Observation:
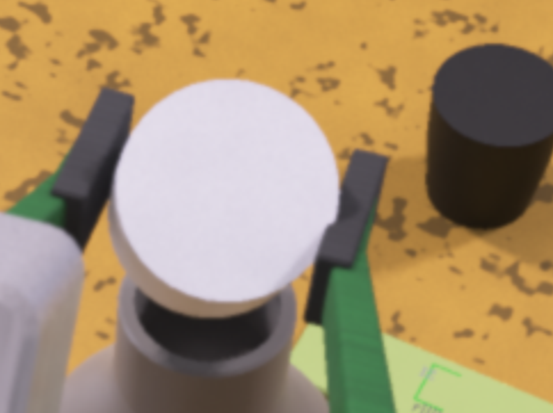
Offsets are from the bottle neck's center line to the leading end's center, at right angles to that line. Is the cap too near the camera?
No
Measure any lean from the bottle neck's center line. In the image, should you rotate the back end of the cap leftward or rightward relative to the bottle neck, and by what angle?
Leftward, 4°
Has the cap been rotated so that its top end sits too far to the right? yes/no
yes
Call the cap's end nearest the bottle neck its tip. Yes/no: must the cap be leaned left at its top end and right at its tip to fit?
yes
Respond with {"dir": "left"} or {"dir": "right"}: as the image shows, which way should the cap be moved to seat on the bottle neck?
{"dir": "right"}
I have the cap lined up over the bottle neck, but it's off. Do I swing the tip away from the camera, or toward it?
Toward the camera.
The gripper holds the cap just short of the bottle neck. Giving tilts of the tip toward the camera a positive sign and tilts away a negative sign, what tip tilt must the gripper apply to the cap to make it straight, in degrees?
+33°
